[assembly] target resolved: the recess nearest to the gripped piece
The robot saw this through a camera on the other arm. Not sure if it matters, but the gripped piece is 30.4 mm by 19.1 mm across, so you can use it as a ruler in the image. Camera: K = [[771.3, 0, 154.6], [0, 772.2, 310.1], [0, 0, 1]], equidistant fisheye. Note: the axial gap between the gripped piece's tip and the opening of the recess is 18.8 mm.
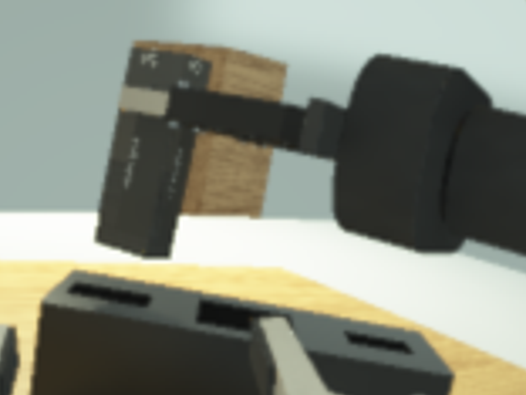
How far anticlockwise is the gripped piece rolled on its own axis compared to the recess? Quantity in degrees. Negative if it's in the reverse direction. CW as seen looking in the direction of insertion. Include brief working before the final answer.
Across its leading end, its midline runs from [104, 242] to [159, 260]
Matched to the recess, that would run from [96, 243] to [166, 258]
So it's rolled about 32° clockwise
Answer: -32
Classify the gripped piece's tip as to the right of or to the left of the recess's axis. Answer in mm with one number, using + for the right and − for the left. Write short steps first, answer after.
Leading end at [131, 251], recess at [110, 294]
Gap along the axis ≈ 18.8 mm
Pushed straight in, it lands at [124, 294]
Its miss has a component of 14.4 px to the right
Scale that way ≈ 2.37 px/mm
Offset = 14.4 / 2.37 = 6.1 mm
Answer: 6.1
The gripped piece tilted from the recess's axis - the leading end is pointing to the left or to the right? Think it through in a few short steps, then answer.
Leading end at [131, 251]
50 mm back along its center line: [155, 133]
If it were straight, that would be at [150, 132]
The difference has a component of 5.4 px to the right
At about 2.44 px/mm, that's 5.4 / 2.44 = 2.2 mm
Its tail end leans asin(2.2 / 50) = 3° that way, so its leading end points to the left
Answer: Left
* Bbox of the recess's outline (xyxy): [63, 281, 153, 308]
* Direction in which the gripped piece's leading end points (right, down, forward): [-0.20, 0.95, 0.22]
